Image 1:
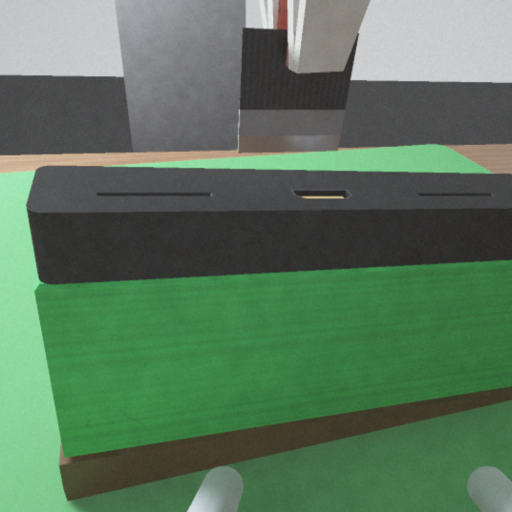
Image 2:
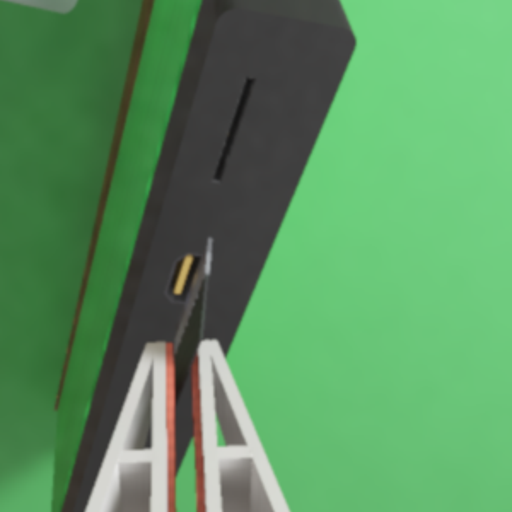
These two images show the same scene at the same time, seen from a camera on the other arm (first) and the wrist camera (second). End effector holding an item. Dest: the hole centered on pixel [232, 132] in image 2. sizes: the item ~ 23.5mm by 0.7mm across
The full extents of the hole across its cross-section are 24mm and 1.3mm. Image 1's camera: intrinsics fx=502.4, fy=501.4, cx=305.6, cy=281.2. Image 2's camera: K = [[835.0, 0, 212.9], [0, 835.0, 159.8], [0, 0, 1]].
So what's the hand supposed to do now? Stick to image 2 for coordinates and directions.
Swing the item's tail end 7.4° to the right and 6.9° further from the camera, pivoting on its leading end. Move the item 10.8 mm to the right and 27.0 mm nearer to the camera. Then push it straight in.

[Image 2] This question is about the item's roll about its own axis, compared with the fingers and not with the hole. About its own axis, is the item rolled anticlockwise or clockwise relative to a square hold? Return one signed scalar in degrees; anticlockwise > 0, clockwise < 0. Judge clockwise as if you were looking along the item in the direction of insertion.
-15.8
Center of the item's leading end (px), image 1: (288,151)
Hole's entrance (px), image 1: (156,194)
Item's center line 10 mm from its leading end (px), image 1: (293,109)
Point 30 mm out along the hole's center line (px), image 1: (153,47)
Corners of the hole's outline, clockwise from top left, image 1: (98,192), (210,193), (211,195), (98,195)
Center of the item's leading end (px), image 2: (193,283)
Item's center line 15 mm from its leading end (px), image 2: (187,339)
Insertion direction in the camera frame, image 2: [-0.09, -0.63, 0.77]
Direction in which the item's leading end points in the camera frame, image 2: [0.05, -0.55, 0.83]
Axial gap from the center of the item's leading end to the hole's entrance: 11.0 mm
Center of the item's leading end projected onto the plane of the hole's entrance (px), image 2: (190,242)
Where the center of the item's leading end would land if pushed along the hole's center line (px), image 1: (283,196)

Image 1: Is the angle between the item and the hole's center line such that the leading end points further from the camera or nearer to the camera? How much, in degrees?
9.9° further

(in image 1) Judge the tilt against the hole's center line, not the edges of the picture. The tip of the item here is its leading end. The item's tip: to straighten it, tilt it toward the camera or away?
Toward, by 9.9°.
